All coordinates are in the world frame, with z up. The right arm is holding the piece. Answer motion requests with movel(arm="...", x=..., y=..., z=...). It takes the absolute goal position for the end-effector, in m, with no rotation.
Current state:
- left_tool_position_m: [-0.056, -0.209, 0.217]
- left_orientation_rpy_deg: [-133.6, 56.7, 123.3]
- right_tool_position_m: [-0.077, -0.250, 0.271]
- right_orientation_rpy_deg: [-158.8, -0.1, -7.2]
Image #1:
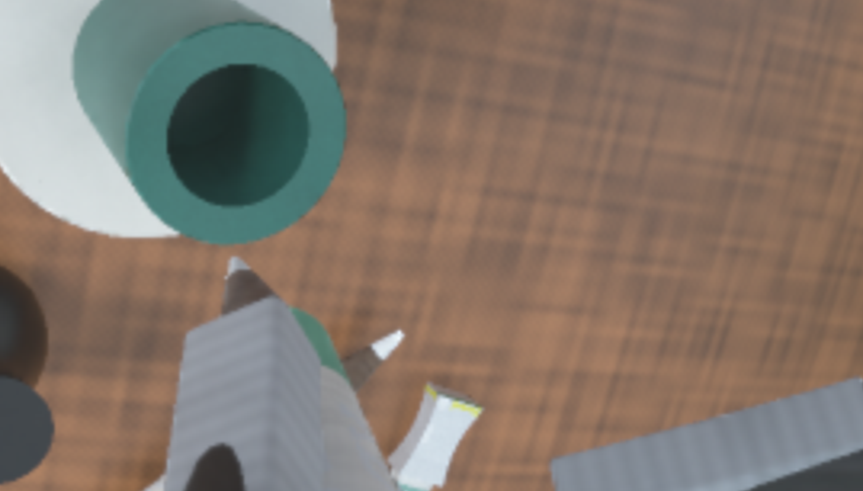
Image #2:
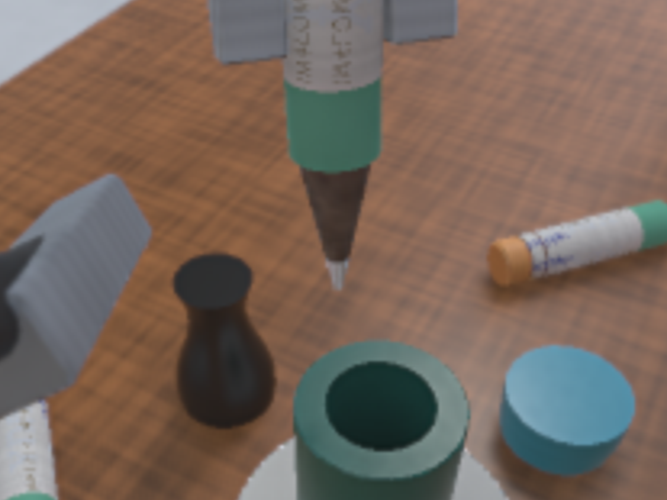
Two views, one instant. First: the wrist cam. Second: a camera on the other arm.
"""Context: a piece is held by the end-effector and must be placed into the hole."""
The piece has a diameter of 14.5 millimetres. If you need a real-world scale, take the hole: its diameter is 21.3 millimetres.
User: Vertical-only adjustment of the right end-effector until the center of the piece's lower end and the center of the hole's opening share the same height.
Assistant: movel(arm="right", x=-0.077, y=-0.250, z=0.249)
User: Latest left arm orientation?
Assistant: [-133.6, 56.7, 123.3]
